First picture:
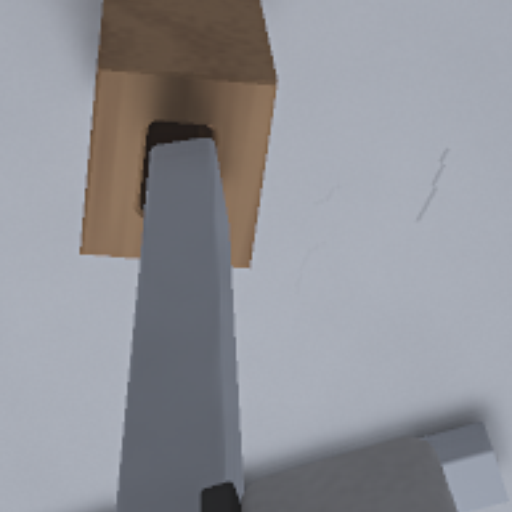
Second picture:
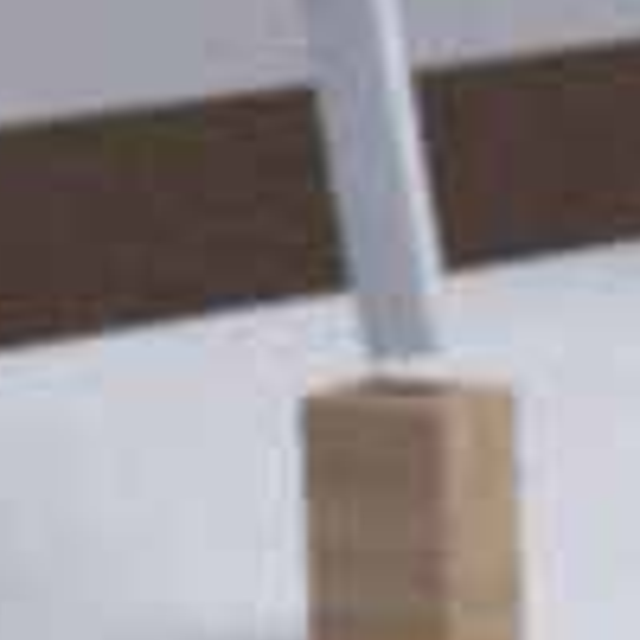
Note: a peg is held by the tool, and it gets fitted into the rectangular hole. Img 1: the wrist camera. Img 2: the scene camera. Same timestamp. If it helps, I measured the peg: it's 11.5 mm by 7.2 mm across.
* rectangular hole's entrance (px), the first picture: (176, 171)
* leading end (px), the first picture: (190, 189)
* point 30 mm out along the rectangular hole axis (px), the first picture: (182, 331)
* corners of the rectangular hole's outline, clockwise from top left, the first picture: (148, 122), (215, 128), (203, 219), (137, 214)
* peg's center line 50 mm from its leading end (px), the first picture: (186, 455)
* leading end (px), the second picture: (409, 356)
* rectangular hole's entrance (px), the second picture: (407, 389)
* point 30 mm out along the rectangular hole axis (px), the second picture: (399, 181)
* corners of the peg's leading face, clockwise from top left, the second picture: (363, 365), (379, 355), (454, 346), (439, 356)
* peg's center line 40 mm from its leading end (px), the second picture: (361, 79)
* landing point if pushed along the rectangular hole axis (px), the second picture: (410, 387)
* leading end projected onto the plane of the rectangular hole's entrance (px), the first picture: (188, 169)
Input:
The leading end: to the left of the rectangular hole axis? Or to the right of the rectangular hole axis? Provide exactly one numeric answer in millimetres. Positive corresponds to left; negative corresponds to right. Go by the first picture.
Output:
-1.4
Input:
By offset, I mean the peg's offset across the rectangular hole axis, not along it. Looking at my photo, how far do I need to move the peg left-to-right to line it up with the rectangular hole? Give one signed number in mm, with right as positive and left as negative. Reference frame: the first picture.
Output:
-1.4 mm
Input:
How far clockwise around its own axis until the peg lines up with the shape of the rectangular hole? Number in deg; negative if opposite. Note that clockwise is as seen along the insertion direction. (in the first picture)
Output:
16
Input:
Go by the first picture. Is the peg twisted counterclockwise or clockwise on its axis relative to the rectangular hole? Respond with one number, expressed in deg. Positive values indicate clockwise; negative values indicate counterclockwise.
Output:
-16
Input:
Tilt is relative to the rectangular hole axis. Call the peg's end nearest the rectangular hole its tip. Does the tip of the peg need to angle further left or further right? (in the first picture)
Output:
Further left
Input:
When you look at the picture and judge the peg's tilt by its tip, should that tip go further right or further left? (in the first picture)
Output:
The tip should go further left.
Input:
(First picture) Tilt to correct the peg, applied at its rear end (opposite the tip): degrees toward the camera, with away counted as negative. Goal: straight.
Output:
-7°
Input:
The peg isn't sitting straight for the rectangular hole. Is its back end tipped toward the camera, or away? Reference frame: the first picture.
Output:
Toward
